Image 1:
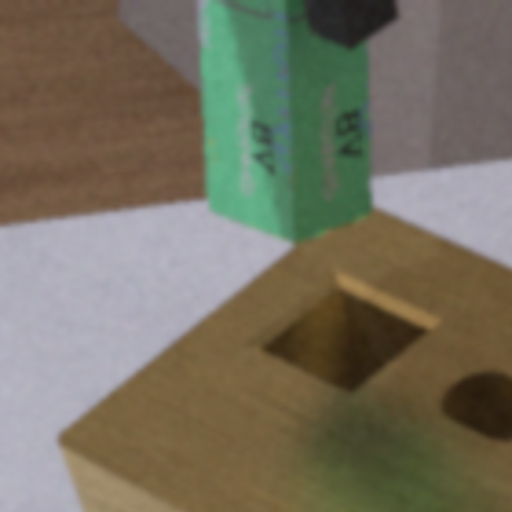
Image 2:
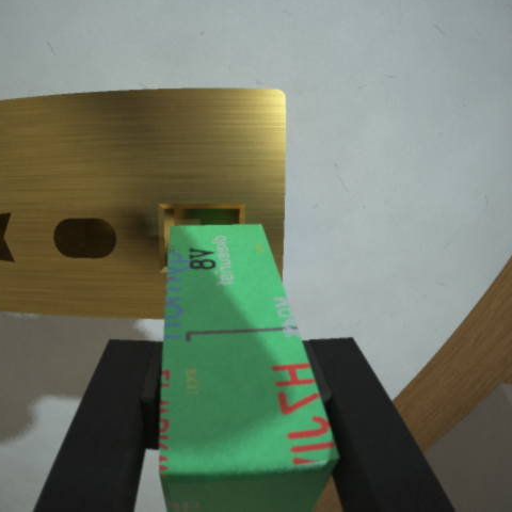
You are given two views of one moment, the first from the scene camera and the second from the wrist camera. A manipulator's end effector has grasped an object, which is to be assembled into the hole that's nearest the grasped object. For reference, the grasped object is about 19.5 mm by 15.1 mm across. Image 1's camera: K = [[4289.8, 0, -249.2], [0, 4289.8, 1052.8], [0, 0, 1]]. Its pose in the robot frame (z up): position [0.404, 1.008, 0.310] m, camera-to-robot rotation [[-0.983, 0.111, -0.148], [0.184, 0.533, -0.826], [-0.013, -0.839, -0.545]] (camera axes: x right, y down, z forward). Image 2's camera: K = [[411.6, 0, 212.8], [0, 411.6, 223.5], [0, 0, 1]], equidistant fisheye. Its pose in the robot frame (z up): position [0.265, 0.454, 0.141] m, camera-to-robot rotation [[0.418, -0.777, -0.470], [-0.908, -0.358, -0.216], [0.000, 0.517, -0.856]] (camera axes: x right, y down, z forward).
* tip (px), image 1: (290, 216)
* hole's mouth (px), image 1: (343, 332)
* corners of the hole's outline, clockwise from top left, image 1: (258, 341), (335, 279), (429, 322), (350, 386)
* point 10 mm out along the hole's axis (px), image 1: (328, 281)
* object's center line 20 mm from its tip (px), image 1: (285, 87)
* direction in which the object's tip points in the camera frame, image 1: [0.10, 0.84, 0.53]
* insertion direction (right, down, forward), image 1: [0.32, 0.65, 0.69]
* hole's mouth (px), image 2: (201, 238)
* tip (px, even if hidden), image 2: (215, 253)
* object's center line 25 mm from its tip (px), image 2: (224, 328)
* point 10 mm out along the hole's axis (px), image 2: (200, 246)
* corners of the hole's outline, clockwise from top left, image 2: (163, 209), (240, 209), (239, 267), (164, 267)
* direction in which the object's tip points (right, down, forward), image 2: [-0.06, -0.46, 0.89]
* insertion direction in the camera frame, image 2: [0.00, -0.15, 0.99]
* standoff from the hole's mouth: 21.4 mm
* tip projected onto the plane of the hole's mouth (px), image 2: (214, 235)
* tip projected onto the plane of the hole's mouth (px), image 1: (323, 327)

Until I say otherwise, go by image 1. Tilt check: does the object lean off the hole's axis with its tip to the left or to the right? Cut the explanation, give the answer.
left

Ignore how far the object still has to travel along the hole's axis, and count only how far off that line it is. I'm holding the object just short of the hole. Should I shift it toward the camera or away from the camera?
I should shift it toward the camera.

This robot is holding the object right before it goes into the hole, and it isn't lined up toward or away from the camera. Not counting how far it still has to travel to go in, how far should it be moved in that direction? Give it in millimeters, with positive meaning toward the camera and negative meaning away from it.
+2.6 mm

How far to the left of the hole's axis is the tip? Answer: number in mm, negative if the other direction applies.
+2.6

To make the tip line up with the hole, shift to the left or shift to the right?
right

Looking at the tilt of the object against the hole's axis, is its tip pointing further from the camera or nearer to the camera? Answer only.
nearer

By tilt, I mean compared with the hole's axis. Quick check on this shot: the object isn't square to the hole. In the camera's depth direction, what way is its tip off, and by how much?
Toward the camera, 14°
